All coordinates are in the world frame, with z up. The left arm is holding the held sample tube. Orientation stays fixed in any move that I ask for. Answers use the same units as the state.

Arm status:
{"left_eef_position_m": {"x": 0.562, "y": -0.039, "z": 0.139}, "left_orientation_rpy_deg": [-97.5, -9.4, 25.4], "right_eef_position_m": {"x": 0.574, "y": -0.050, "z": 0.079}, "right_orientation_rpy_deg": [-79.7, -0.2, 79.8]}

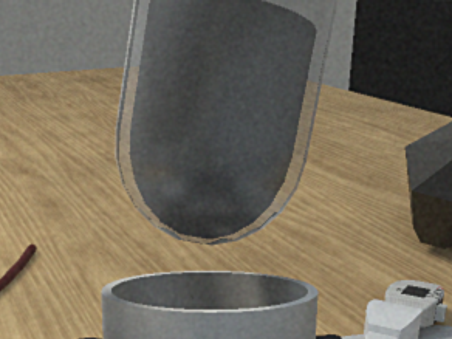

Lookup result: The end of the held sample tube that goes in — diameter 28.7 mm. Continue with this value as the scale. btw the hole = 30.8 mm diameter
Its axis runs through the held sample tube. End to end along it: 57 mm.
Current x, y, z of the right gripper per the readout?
{"x": 0.574, "y": -0.050, "z": 0.079}
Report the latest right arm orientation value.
[-79.7, -0.2, 79.8]
